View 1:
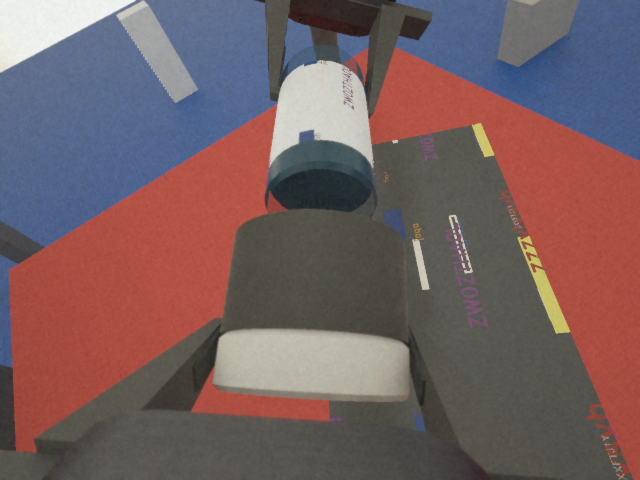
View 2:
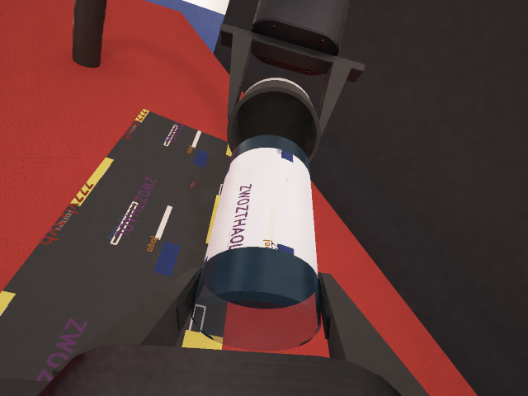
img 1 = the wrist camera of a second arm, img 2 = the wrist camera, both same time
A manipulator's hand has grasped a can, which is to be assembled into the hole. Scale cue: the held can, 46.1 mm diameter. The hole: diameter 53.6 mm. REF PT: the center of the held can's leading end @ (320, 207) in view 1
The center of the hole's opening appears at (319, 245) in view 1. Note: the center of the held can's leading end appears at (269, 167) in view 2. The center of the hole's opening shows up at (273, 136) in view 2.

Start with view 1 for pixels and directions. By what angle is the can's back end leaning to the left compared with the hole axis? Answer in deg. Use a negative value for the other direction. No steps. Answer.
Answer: 2

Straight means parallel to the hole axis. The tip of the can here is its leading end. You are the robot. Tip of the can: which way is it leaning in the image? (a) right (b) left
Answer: a

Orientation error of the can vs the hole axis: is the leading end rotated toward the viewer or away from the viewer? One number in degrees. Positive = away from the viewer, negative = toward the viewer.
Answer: -15

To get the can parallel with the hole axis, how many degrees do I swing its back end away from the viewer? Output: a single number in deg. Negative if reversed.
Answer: -15

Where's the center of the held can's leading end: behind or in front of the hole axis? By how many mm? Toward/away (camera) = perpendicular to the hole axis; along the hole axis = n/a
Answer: behind, 12.5 mm

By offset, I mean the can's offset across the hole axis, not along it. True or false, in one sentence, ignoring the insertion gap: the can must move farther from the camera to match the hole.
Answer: False, it must not move farther from the camera.

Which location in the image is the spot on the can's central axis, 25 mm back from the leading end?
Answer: (321, 166)

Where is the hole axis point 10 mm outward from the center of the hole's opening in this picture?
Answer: (321, 219)

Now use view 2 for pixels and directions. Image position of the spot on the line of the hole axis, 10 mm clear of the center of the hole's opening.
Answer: (272, 141)

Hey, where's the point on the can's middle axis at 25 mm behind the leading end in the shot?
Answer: (266, 197)

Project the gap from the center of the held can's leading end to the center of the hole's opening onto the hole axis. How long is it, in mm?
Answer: 21.1 mm

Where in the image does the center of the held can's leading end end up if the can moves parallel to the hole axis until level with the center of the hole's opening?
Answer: (270, 155)

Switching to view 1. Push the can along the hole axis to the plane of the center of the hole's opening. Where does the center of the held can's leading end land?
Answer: (317, 256)

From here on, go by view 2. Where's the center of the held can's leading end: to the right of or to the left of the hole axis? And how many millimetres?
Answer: left, 0.5 mm

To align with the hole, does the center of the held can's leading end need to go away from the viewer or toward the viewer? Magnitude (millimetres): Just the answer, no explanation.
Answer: toward, 12.5 mm

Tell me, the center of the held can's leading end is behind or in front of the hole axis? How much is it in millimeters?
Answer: behind, 12.5 mm
